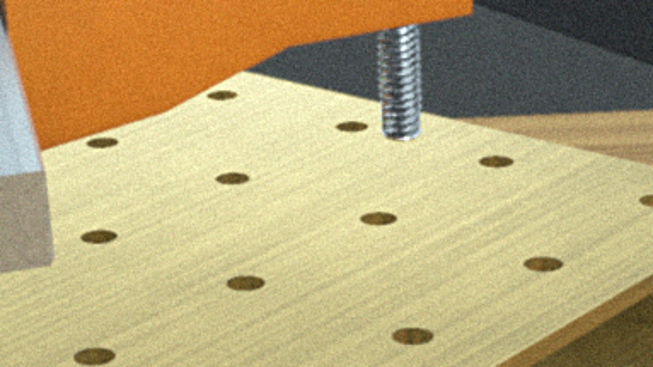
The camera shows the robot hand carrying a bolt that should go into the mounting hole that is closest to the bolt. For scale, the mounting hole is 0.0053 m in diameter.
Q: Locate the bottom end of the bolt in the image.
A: [401, 133]
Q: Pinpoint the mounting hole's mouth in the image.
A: [412, 336]
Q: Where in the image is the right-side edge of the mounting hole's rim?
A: [433, 336]
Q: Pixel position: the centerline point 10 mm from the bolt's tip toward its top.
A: [399, 60]
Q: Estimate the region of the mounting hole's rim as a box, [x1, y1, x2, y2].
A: [391, 327, 433, 345]
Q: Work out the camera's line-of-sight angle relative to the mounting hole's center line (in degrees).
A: 65.5 degrees
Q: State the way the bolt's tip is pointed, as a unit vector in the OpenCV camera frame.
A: [0.08, 0.91, 0.41]
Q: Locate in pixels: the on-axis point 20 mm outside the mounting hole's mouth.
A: [409, 184]
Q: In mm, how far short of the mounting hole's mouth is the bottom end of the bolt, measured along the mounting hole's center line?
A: 26 mm
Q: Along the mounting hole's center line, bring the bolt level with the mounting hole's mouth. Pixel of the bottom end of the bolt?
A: [405, 327]
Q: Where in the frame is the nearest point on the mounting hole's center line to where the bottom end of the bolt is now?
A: [408, 140]
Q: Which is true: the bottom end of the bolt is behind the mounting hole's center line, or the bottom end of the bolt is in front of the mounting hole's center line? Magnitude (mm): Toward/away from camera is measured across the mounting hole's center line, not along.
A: behind, 3 mm
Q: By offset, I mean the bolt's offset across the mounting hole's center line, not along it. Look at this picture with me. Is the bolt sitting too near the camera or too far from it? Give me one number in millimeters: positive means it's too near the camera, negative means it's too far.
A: -3 mm
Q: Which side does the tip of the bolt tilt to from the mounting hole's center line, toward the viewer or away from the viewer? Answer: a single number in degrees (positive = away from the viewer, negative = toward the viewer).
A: 8.9
